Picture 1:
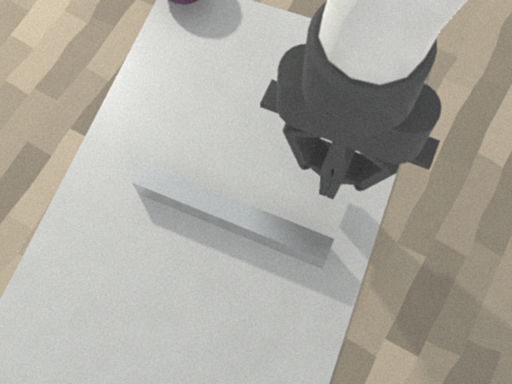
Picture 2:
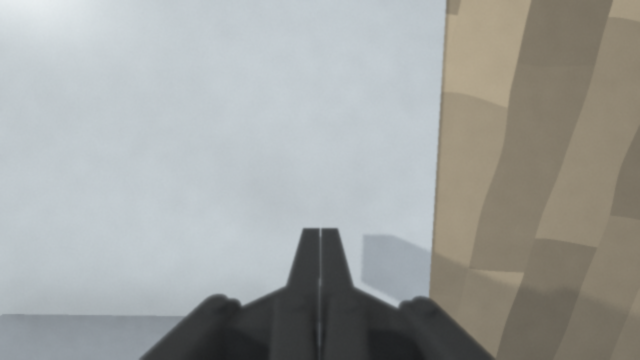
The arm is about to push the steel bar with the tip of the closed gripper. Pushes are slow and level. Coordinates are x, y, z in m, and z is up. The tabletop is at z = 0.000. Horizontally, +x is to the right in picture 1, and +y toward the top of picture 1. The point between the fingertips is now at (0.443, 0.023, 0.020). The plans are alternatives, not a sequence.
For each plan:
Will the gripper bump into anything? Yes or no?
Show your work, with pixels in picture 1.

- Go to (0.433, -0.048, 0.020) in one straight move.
Path of the gripper's tip: (331, 184) to (322, 277)
Height above the table: 0.020 m to 0.020 m
After 0.031 m, a finger hits the steel bar at (329, 239).
Answer: Yes

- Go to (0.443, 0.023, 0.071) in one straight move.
Path of the gripper's tip: (331, 184) to (338, 157)
Height above the table: 0.020 m to 0.071 m
Nothing is in the way.
Answer: No

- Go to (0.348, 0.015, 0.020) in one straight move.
Path of the gripper's tip: (331, 184) to (206, 195)
Height above the table: 0.020 m to 0.020 m
After 0.063 m, a finger hits the steel bar at (249, 206).
Answer: Yes
